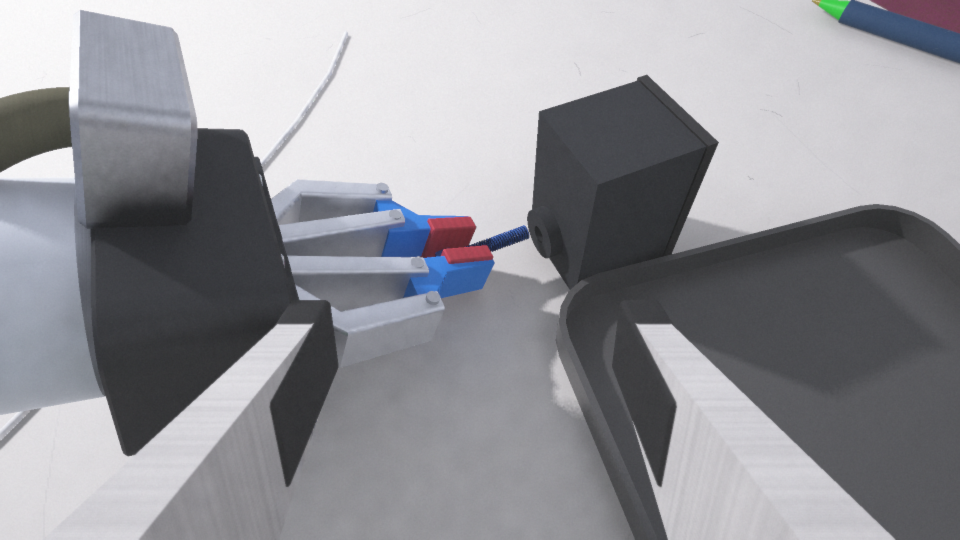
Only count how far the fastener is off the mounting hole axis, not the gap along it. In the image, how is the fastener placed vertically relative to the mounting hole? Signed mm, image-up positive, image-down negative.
+3 mm

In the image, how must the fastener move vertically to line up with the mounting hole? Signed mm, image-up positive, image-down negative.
-3 mm
